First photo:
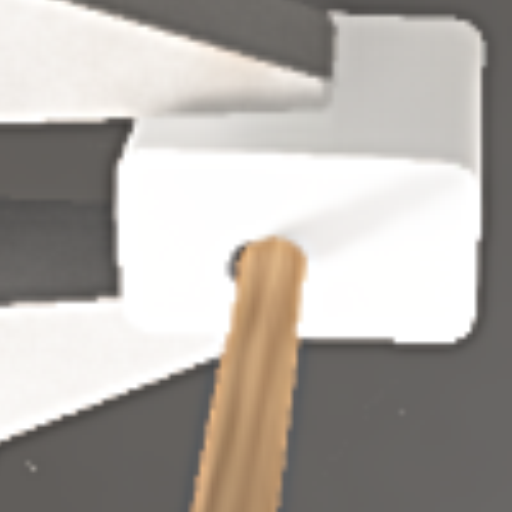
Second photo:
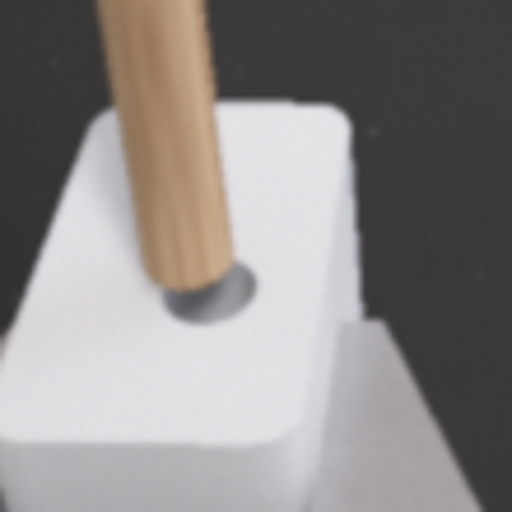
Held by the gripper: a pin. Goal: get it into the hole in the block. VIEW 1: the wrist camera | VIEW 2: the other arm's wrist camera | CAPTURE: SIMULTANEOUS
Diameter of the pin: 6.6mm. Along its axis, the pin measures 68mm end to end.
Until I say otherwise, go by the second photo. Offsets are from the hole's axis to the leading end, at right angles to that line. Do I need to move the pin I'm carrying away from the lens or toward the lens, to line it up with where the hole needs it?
I need to move it toward the lens.
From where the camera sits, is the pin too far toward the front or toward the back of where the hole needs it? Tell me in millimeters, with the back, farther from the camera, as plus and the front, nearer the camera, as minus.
+1.8 mm
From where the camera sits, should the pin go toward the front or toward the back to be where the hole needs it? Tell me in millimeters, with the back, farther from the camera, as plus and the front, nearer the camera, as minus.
-1.8 mm
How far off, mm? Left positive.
1.1 mm
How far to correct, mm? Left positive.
-1.1 mm
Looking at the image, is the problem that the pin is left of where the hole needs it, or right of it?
It's left of it.
